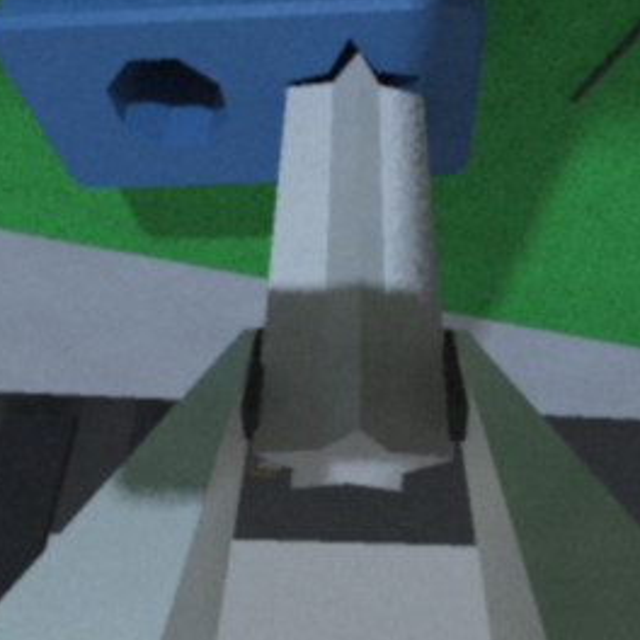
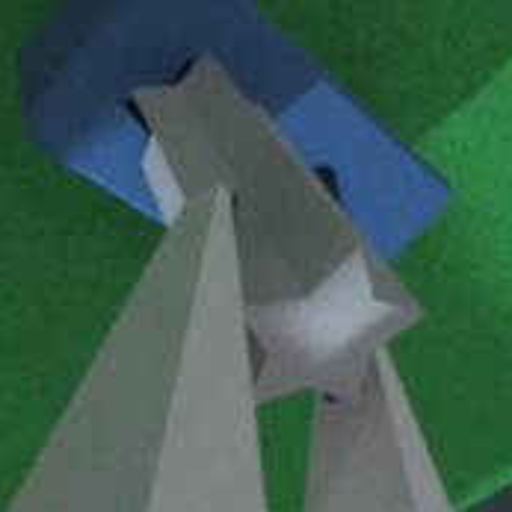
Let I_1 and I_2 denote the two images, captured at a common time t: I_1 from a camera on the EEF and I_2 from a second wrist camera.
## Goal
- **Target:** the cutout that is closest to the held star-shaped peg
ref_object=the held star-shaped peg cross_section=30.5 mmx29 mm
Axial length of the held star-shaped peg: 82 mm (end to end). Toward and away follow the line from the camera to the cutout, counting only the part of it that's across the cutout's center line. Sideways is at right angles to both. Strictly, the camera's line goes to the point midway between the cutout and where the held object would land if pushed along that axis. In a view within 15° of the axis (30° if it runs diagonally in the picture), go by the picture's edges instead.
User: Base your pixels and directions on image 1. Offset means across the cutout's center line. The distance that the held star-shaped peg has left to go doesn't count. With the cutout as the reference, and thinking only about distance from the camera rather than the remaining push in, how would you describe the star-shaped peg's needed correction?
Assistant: Closer to the camera

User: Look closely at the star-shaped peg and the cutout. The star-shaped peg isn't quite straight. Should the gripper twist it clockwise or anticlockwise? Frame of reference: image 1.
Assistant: anticlockwise

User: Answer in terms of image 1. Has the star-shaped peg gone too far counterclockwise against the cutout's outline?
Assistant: No

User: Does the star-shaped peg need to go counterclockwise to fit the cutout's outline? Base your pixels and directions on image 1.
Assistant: Yes
